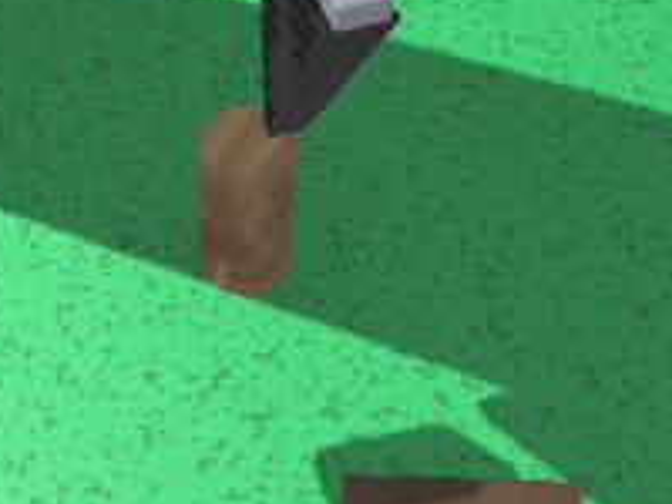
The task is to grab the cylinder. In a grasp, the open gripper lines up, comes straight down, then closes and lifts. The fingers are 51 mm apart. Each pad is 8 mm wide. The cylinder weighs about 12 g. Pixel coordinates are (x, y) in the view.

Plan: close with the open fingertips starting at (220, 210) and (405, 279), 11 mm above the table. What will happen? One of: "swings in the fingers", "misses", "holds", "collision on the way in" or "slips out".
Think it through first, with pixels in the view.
Way in: a finger hits the cylinder at (227, 111).
Answer: collision on the way in
